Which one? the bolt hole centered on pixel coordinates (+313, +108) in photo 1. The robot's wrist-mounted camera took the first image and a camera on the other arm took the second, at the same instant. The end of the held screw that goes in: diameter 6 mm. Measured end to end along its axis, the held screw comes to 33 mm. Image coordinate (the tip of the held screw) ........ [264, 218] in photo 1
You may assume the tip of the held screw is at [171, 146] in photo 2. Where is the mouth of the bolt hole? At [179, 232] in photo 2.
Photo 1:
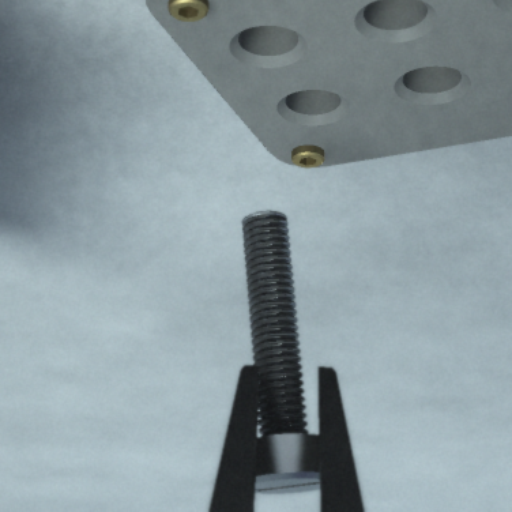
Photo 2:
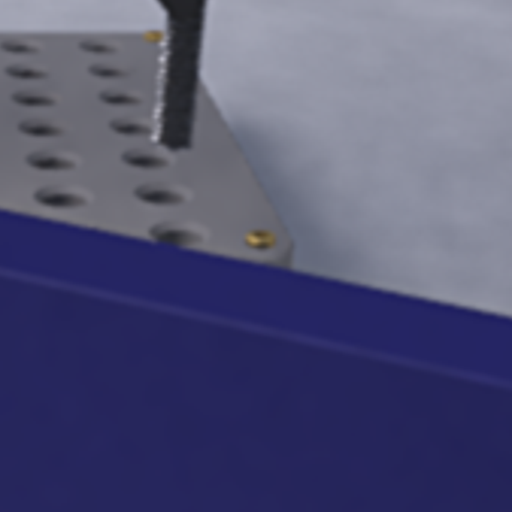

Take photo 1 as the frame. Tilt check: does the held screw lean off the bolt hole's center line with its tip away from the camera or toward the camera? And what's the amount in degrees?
3.5 degrees toward
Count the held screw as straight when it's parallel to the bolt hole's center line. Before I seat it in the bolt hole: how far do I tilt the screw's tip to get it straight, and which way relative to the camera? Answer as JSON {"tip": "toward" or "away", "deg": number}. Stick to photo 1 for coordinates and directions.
{"tip": "away", "deg": 3.5}
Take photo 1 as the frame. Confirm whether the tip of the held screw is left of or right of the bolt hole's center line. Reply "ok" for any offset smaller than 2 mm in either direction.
left
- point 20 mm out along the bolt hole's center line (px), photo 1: [314, 247]
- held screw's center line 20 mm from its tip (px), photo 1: [278, 375]
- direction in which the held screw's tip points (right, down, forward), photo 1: [-0.05, -0.90, 0.44]
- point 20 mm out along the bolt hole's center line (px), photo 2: [183, 108]
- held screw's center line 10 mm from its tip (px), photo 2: [179, 78]
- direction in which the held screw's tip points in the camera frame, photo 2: [-0.15, 0.91, 0.37]
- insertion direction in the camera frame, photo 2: [-0.08, 0.88, 0.46]
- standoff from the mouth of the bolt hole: 16.3 mm
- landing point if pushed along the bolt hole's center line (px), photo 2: [169, 248]
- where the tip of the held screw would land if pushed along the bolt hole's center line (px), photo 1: [266, 106]
